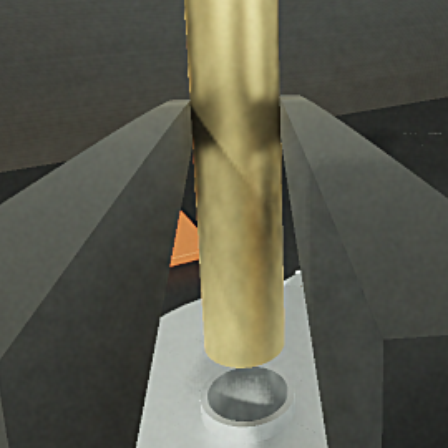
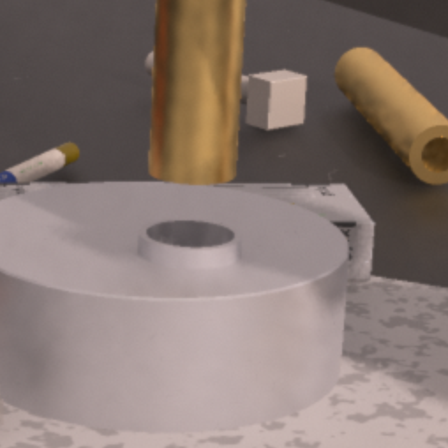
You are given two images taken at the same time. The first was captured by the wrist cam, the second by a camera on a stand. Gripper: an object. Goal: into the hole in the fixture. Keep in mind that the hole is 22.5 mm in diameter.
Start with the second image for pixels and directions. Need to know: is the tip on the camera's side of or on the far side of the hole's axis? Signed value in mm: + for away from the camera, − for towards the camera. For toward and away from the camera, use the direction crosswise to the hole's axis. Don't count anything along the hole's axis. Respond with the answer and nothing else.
-0.1
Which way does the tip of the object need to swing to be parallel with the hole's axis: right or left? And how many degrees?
0°
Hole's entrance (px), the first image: [247, 392]
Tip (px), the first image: [244, 342]
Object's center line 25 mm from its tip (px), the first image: [241, 259]
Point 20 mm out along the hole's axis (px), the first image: [245, 329]
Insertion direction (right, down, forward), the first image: [0.02, 0.97, 0.25]
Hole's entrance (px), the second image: [190, 233]
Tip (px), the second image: [192, 173]
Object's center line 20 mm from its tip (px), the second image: [196, 94]
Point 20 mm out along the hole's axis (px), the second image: [193, 157]
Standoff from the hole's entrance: 15.9 mm
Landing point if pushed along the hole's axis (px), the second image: [189, 233]
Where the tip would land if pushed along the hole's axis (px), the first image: [247, 392]
